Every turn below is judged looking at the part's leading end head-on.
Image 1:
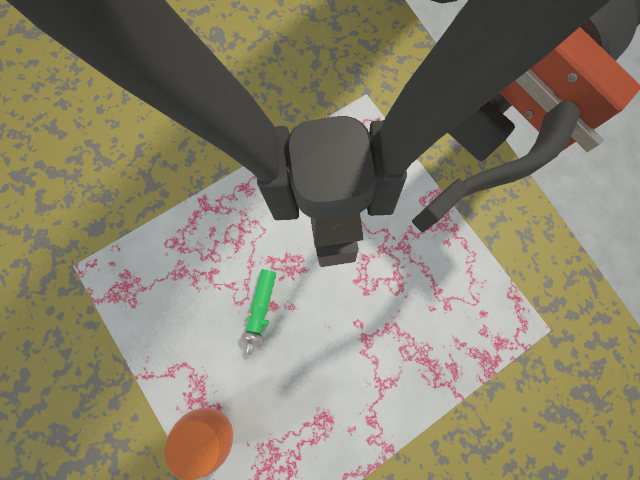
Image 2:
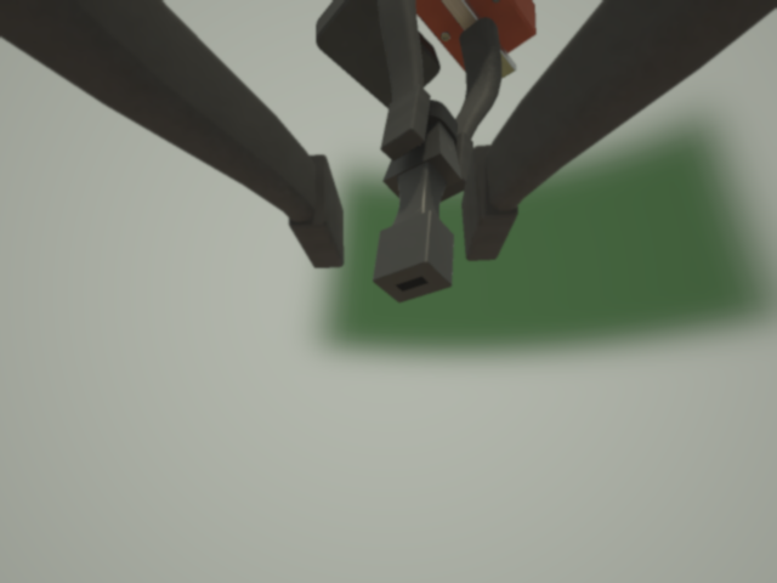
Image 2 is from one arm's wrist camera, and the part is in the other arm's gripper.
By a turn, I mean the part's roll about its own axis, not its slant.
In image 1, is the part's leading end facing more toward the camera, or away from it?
away
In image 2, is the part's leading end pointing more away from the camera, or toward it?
toward
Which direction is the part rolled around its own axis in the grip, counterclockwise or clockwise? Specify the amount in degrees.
6° clockwise
